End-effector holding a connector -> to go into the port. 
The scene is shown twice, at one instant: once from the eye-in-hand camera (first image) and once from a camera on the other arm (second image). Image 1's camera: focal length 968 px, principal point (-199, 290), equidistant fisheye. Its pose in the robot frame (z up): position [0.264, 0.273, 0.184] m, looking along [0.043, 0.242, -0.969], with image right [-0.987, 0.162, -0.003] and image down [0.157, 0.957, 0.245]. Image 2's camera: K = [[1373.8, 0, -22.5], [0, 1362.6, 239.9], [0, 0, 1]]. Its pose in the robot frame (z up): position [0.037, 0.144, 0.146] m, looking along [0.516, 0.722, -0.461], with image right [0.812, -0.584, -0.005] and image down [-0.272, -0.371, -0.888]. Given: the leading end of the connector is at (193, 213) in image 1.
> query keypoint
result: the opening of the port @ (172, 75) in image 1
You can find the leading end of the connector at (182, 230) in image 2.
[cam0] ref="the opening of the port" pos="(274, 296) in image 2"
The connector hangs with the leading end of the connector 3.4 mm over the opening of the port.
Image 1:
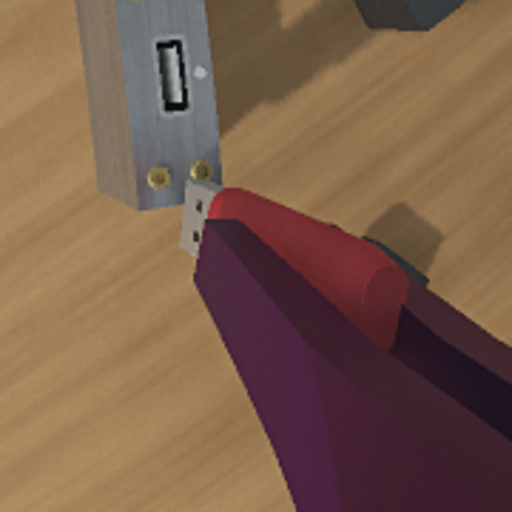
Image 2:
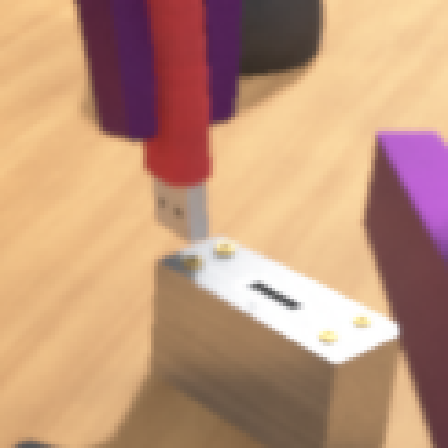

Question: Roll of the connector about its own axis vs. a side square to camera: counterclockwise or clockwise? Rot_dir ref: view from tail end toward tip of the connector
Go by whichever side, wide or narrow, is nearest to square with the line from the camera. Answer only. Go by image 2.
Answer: counterclockwise
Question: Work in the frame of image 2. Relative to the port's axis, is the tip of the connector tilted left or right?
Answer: right
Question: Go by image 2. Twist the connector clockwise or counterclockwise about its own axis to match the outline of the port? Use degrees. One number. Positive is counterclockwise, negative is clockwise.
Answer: 10
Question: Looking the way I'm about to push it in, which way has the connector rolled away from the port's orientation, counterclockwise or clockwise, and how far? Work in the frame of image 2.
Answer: Clockwise, 10°.
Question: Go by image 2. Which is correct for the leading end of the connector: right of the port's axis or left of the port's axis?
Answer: left
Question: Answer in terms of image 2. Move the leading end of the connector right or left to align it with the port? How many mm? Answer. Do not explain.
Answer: right, 17.5 mm
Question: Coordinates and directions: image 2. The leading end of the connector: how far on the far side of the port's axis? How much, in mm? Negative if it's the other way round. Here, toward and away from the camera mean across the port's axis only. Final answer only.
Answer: 16.1
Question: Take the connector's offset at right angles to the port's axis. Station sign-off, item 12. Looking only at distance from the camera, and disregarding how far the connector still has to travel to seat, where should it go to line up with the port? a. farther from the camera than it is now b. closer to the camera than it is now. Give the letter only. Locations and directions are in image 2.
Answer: b
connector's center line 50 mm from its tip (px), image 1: (369, 303)
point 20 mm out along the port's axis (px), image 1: (219, 80)
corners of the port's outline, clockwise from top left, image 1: (155, 41), (181, 39), (189, 109), (164, 112)
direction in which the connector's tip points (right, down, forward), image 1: [-0.11, -0.30, 0.95]
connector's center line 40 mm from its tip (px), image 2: (167, 29)
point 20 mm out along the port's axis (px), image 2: (285, 194)
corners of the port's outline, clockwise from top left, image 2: (239, 286), (258, 278), (310, 306), (291, 314)
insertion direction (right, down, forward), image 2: [0.01, 0.89, 0.46]
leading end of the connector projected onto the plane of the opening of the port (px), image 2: (181, 246)
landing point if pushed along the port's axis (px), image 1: (186, 210)
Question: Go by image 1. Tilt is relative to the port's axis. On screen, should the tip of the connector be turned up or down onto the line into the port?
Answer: down
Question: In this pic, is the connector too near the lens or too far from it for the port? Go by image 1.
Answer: Too far
